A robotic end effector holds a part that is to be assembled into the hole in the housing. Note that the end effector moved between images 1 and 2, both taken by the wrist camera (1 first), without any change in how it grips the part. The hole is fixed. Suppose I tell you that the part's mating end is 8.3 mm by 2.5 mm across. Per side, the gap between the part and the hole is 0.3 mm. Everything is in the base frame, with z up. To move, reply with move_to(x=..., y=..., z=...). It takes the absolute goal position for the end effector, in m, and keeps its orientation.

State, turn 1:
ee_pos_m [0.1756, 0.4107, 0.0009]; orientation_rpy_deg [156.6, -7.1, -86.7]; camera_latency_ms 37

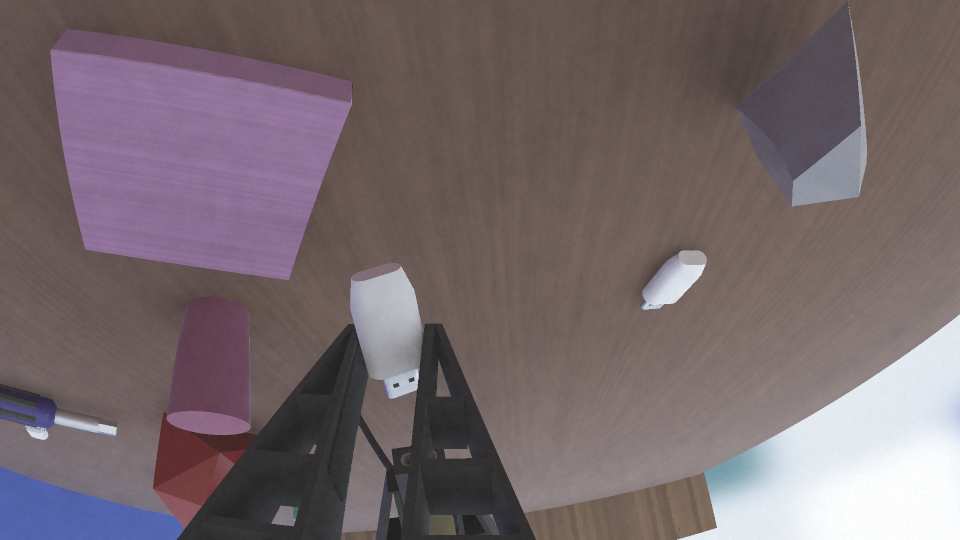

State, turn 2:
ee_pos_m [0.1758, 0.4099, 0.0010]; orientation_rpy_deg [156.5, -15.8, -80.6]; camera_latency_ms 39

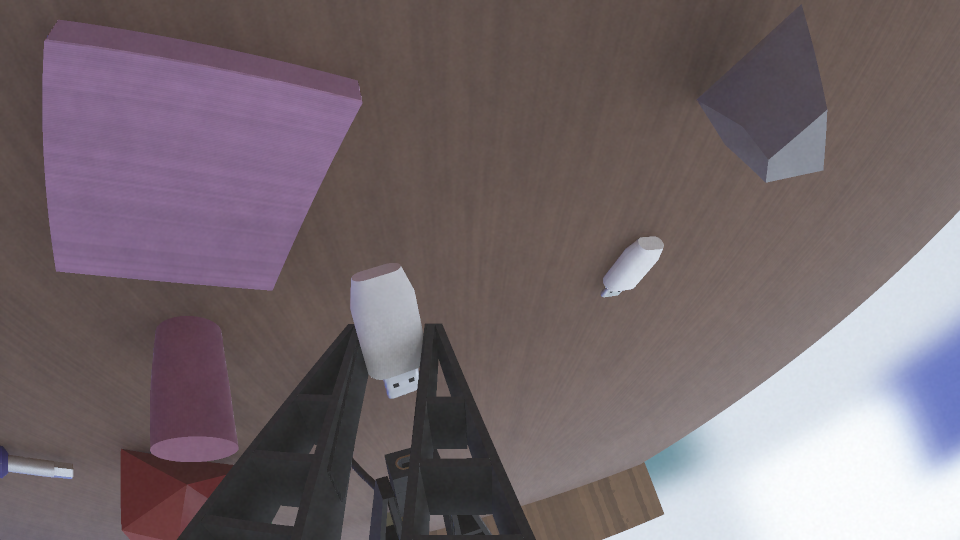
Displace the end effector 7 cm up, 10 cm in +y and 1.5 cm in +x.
move_to(x=0.1908, y=0.5099, z=0.0710)
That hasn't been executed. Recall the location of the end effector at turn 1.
[0.1756, 0.4107, 0.0009]
